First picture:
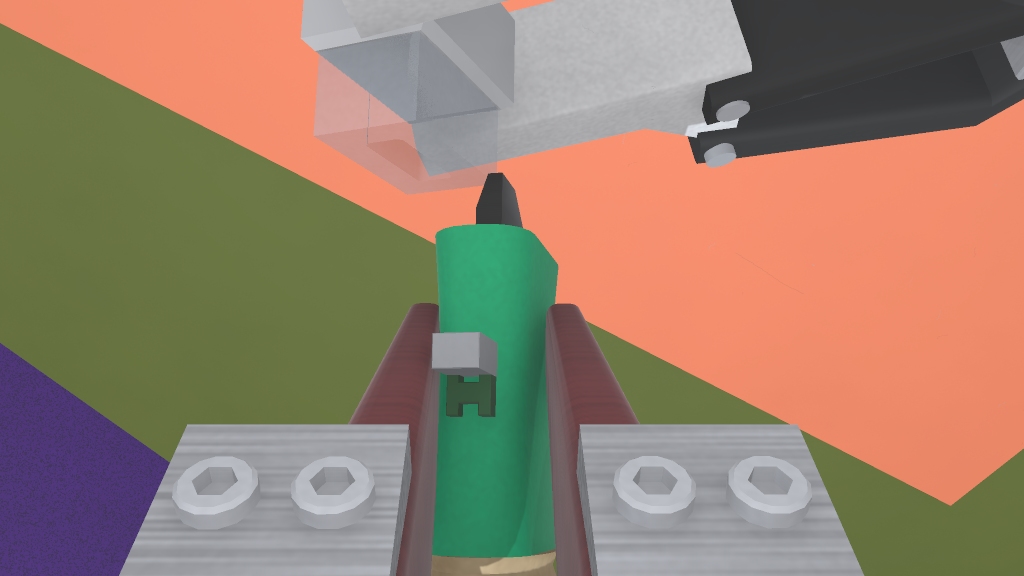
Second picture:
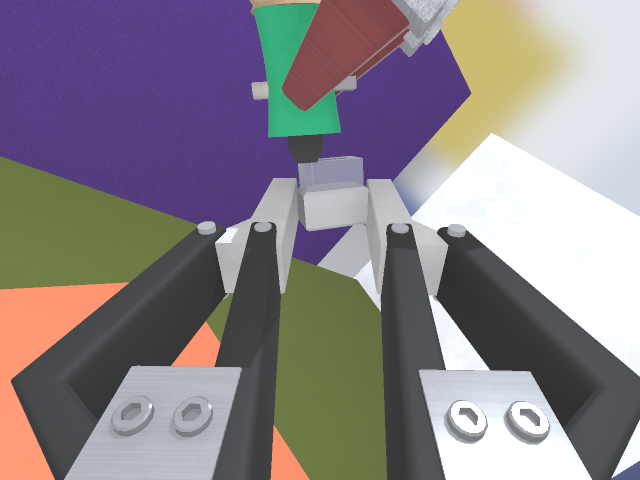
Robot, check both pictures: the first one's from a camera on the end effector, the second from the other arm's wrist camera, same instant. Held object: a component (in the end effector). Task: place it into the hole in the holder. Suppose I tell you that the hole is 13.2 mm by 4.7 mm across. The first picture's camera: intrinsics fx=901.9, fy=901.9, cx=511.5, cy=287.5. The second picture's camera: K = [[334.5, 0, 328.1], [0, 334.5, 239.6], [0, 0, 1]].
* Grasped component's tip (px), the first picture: (502, 182)
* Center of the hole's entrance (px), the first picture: (411, 161)
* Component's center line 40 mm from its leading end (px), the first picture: (495, 516)
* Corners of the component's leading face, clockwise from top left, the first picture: (488, 173), (502, 172), (515, 190), (501, 191)
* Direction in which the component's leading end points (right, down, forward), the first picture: [0.02, -0.98, 0.22]
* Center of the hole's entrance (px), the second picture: (329, 159)
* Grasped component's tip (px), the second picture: (307, 162)
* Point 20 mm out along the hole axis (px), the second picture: (325, 99)
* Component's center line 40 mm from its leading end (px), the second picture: (296, 25)
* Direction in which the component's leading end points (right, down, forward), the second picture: [0.06, 0.95, 0.32]
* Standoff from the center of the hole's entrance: 0.01 cm
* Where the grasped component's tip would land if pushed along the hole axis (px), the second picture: (307, 163)
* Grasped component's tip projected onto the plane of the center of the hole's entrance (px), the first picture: (502, 180)
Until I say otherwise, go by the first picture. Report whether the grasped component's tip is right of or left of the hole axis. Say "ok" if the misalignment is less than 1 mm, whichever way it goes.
Right
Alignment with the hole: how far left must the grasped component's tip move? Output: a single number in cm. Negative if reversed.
1.09
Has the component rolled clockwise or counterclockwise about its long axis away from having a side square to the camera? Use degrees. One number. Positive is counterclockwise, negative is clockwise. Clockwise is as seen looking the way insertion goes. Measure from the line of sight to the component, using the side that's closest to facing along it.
15
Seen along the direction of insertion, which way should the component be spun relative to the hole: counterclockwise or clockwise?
It should be spun counterclockwise.
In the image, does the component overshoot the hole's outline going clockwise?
Yes.
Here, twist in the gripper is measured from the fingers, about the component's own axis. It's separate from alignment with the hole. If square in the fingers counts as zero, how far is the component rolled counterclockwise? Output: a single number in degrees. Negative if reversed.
15
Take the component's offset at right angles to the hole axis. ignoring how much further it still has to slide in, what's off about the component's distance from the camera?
it's too far
